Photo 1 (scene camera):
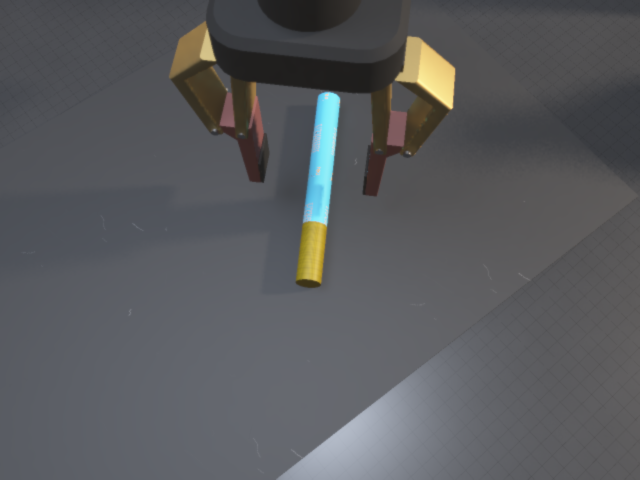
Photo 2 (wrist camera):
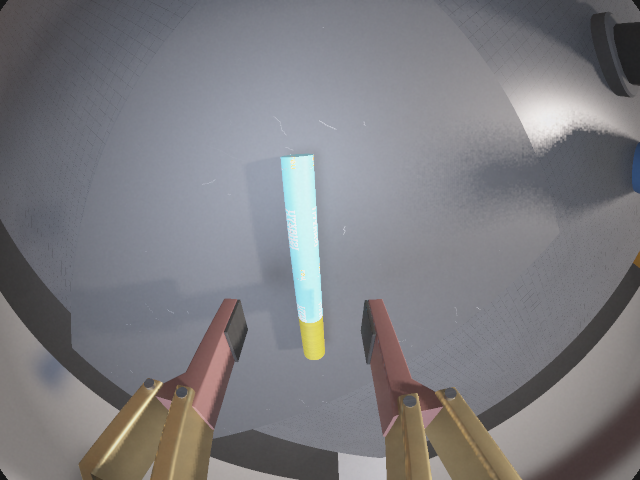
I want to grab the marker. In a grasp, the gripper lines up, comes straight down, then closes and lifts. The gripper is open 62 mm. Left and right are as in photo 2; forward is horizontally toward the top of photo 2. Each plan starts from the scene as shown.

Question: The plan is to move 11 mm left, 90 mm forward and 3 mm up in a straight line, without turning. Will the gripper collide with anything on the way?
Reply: No

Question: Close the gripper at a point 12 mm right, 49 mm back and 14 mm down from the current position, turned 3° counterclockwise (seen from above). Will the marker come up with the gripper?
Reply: No.

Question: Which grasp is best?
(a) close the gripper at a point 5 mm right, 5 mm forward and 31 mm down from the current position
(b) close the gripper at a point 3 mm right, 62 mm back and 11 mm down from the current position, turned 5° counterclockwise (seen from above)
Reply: (a)
